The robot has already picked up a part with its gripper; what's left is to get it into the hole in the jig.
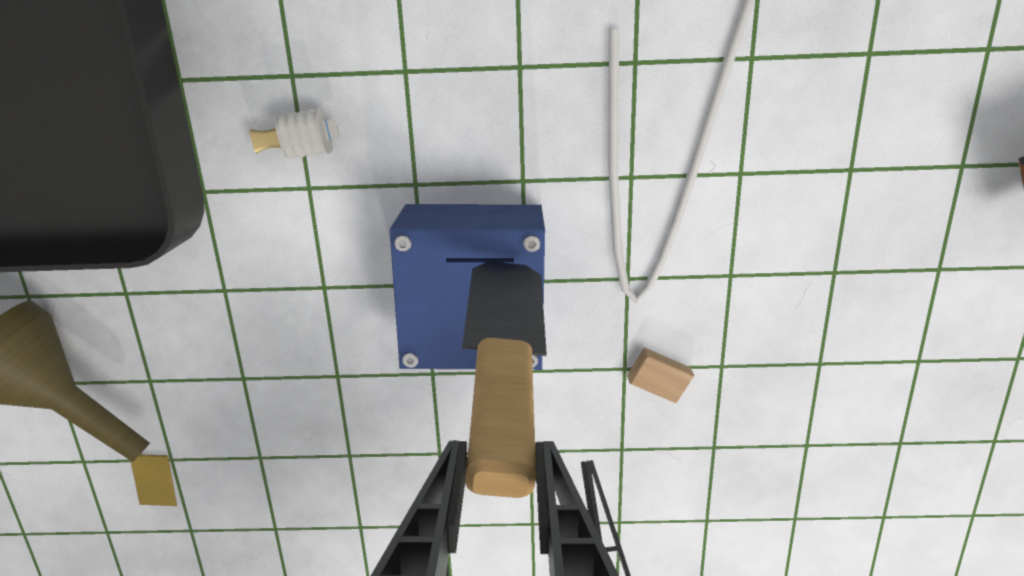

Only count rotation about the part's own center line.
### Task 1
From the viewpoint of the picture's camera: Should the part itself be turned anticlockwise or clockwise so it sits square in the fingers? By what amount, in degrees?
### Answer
6° anticlockwise
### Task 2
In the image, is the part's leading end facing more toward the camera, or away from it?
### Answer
Away
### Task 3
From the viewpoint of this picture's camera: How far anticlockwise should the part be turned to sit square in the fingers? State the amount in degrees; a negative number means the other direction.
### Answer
6
